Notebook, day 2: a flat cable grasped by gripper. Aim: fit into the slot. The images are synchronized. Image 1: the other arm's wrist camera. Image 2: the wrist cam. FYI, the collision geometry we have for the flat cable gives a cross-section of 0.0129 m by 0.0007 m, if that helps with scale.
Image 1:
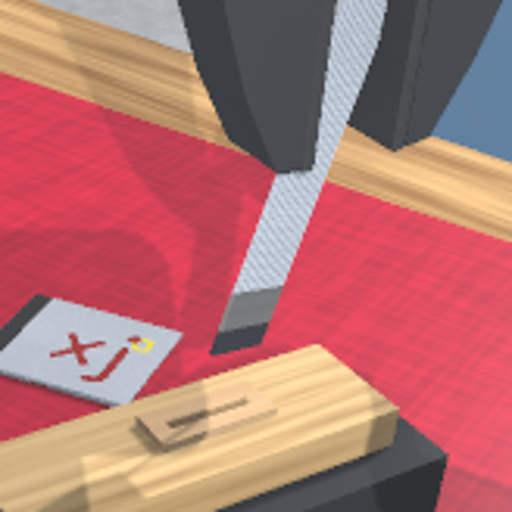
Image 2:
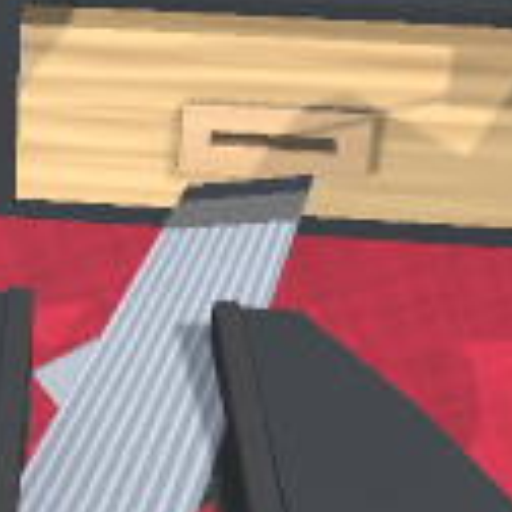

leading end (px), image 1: [235, 349]
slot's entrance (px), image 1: [207, 411]
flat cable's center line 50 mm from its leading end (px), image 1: [363, 13]
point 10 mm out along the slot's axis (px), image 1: [212, 356]
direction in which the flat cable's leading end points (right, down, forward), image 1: [-0.32, 0.84, 0.44]
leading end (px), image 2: [248, 183]
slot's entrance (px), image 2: [275, 143]
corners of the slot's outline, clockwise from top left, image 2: [211, 133], [340, 140], [338, 153], [210, 146]
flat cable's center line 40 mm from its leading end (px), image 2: [138, 418]
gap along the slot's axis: 9.9 mm
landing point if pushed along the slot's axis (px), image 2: [237, 141]
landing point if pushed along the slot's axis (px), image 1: [229, 404]
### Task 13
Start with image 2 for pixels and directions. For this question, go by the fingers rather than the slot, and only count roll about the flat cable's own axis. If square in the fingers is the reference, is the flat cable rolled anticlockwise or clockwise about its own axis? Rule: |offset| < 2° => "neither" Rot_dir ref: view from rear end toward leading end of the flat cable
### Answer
anticlockwise
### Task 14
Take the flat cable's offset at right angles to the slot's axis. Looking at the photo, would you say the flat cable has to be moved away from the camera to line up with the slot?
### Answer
Yes
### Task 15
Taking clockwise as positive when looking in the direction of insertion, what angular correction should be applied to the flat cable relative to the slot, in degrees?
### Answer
17.6°
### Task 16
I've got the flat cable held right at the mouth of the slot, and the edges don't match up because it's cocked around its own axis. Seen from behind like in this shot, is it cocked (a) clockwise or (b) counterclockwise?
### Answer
b
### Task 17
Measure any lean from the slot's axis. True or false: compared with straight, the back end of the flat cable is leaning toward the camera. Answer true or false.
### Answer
true
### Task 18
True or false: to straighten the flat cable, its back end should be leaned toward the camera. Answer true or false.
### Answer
false
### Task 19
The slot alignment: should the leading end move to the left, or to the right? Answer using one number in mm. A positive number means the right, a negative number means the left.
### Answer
3.8
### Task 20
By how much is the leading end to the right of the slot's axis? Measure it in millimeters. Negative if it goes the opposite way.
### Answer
-3.8
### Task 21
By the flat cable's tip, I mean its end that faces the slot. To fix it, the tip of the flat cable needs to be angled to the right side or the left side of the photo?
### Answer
It needs to be angled to the left side.
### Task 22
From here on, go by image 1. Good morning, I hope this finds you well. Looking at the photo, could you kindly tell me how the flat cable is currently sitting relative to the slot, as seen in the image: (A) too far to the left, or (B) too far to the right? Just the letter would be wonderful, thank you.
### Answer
B
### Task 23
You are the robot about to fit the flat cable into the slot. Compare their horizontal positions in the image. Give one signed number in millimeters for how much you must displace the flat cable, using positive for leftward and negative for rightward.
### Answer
+3.2 mm
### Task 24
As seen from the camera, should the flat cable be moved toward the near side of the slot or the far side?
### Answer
near
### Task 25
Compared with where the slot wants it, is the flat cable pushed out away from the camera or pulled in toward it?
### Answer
Pushed out
